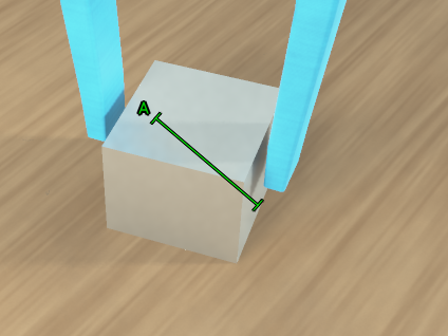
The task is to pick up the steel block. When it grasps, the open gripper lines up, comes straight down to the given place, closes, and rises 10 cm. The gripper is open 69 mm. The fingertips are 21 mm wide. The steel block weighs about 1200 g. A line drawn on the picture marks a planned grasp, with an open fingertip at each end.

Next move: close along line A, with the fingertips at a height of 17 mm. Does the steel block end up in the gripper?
No.
